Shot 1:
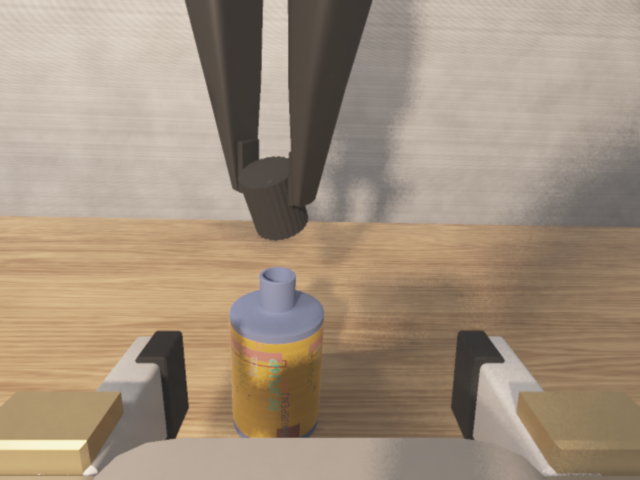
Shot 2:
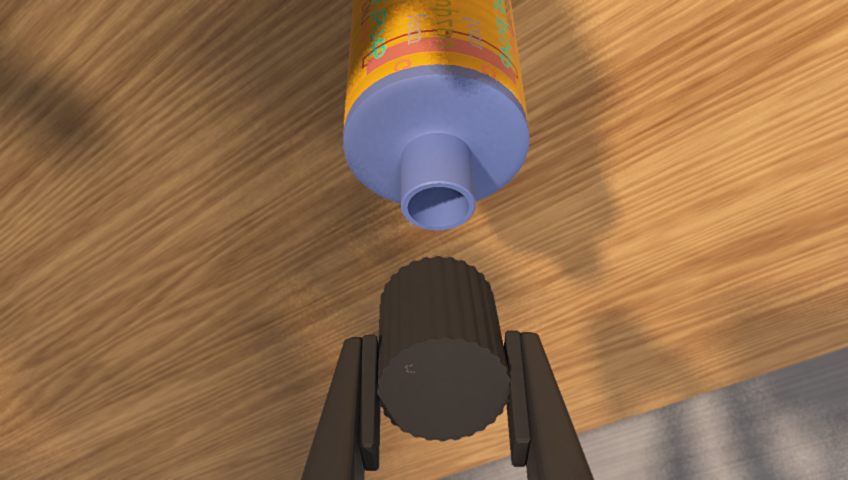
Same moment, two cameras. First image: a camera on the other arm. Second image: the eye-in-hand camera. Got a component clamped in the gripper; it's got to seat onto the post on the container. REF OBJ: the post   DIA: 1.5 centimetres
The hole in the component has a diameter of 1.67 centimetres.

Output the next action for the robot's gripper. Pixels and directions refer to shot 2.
Swing the component's back end 22 degrees away from the viewer, pivoting on its leading end. Move the component 0.8 mm to the right and 1.6 mm toward the viewer. Then guide it straight on.
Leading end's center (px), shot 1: (282, 223)
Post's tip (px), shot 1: (277, 274)
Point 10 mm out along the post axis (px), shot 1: (277, 252)
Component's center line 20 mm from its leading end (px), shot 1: (269, 180)
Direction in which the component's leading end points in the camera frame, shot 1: [0.19, 0.75, 0.63]
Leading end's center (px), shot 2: (437, 305)
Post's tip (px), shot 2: (438, 207)
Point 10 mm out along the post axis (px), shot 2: (439, 247)
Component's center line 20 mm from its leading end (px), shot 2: (442, 375)
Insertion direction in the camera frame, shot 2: [-0.02, -0.78, 0.62]
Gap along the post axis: 22.3 mm
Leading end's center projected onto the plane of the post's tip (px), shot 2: (434, 212)
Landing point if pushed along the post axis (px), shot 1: (281, 273)
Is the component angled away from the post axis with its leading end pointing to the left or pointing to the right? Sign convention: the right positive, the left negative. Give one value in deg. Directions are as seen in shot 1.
15
